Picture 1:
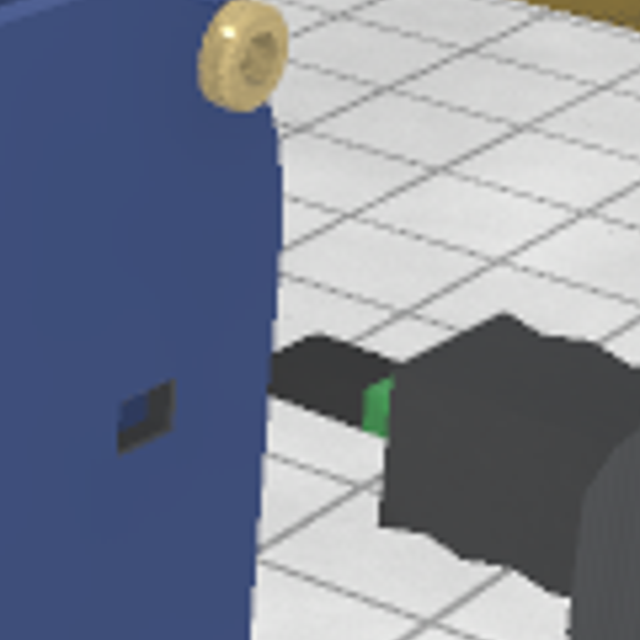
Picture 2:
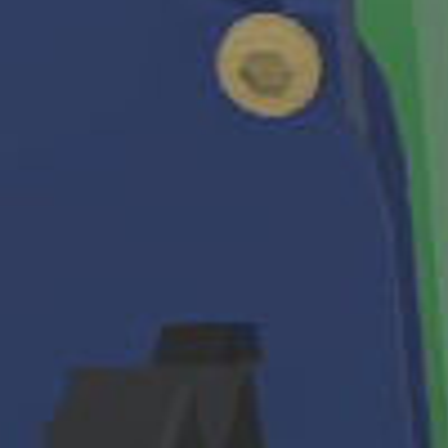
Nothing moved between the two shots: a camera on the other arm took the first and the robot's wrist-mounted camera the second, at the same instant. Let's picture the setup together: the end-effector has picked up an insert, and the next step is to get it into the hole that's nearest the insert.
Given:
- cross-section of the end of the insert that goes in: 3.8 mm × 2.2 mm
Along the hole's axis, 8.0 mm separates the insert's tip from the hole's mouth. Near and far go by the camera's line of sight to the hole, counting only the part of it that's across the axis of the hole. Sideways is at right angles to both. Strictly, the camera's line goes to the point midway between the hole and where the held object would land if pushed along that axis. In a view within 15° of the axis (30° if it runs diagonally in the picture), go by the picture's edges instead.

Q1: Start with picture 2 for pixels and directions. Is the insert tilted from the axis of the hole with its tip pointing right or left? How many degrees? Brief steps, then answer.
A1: Tip at [201, 340]
10 mm back along its center line: [167, 444]
If it were straight, that would be at [167, 444]
The difference has a component of 0.0 px left
At about 19.93 px/mm, that's 0.0 / 19.93 = 0.0 mm
Its rear end leans asin(0.0 / 10) = 0° that way
So: 0 degrees
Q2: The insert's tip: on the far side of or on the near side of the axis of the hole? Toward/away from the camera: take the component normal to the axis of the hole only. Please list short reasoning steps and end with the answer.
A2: Picture 2: tip at [201, 340], hole at [221, 343]
Picture 1: tip at [291, 362], hole at [146, 417]
Let g be the gap along the axis, d the offset away from picture 2's camera, and s the offset to the right in picture 2
s ≈ -1.1 mm
In picture 2 it looks 0.2 mm out along the axis: 0.56 g + 0.83 d + 0.01 s = 0.2
In picture 1 it looks 5.7 mm out along the axis: 0.83 g + 0.08 d + 0.55 s = 5.7
Solving: g = 8.1 mm, d = -5.2 mm
So: near side
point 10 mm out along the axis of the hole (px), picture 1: [304, 478]
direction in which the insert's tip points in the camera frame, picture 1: [-0.77, -0.34, 0.54]
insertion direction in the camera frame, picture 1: [-0.77, -0.34, 0.54]
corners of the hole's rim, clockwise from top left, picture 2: [183, 325], [254, 324], [259, 361], [189, 362]
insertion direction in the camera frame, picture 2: [0.01, -0.60, 0.80]
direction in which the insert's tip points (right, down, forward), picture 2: [0.01, -0.60, 0.80]
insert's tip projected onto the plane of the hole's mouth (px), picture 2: [225, 266]
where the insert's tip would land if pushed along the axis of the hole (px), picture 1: [164, 316]
